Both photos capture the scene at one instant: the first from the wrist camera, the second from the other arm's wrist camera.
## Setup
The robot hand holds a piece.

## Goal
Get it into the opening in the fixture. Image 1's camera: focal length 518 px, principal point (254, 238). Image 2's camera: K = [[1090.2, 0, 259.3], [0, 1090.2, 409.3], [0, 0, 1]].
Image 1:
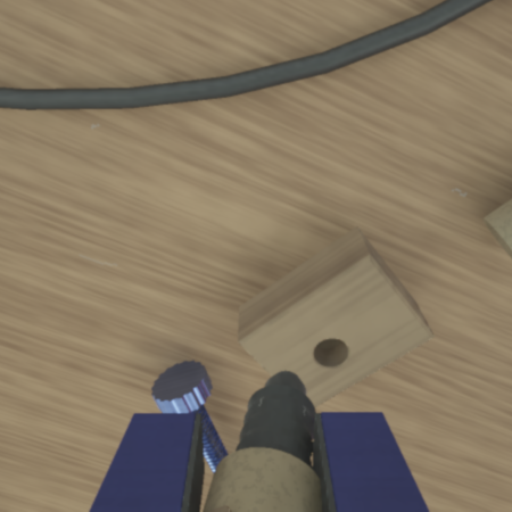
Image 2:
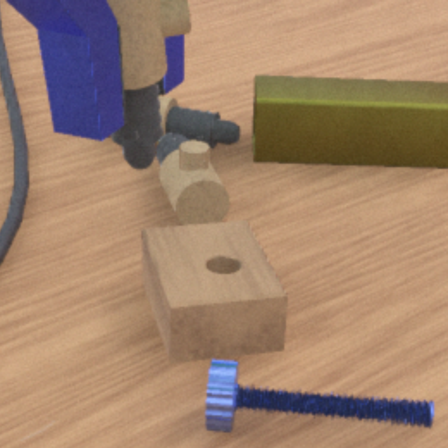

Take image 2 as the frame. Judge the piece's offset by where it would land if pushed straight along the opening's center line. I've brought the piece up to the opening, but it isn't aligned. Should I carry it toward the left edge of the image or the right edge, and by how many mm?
The right edge, 17.9 mm

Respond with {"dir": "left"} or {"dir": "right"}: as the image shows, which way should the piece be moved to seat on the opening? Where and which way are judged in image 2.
{"dir": "right"}

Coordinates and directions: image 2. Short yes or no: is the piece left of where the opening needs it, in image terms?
Yes

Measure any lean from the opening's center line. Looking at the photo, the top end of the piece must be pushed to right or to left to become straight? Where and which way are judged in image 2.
right

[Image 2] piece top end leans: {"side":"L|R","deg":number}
{"side":"L","deg":5}

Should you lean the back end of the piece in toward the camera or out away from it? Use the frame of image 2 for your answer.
away

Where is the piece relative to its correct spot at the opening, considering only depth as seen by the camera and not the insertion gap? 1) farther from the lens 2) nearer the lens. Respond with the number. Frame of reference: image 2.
2

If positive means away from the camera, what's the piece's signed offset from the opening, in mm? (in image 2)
-4.1 mm
